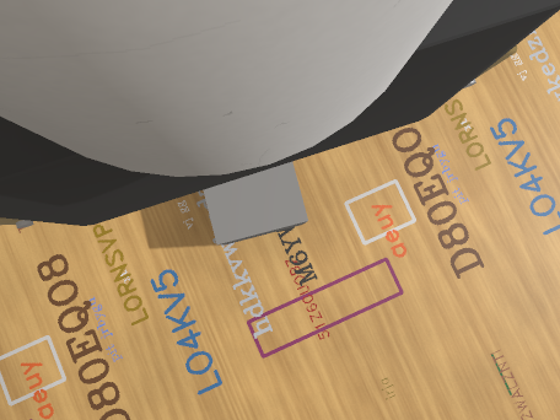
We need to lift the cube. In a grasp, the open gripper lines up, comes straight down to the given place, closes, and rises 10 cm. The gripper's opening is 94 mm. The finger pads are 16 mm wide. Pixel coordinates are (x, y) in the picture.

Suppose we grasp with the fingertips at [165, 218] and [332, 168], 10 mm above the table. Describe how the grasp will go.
It's held firmly, and lifts cleanly.
